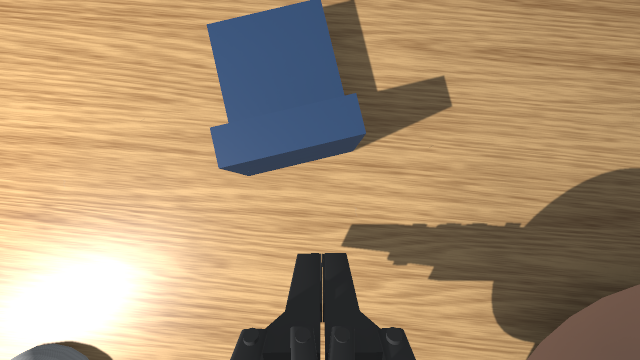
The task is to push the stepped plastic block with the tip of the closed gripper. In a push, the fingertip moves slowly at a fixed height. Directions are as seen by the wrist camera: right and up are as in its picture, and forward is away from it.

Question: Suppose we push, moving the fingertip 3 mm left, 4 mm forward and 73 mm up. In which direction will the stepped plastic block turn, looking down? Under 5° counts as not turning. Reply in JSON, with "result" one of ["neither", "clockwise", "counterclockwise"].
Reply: {"result": "counterclockwise"}

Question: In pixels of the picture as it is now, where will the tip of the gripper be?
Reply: (316, 95)
